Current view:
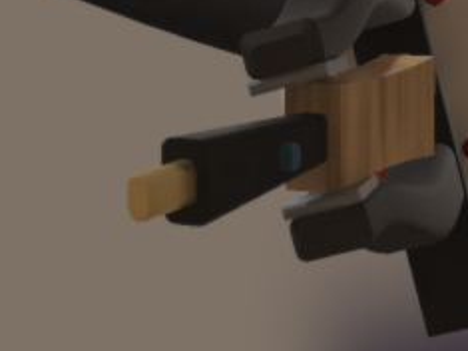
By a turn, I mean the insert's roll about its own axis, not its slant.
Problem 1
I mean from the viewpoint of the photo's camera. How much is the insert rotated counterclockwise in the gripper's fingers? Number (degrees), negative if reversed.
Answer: -16
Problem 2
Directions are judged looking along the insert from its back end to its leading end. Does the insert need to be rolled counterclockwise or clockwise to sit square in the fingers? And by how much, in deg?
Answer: clockwise, 16°
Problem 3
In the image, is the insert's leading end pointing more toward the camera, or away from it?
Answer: toward
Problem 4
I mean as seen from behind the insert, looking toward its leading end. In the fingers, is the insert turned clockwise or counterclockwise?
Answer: counterclockwise
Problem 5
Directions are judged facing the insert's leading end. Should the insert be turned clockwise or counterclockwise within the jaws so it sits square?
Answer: counterclockwise
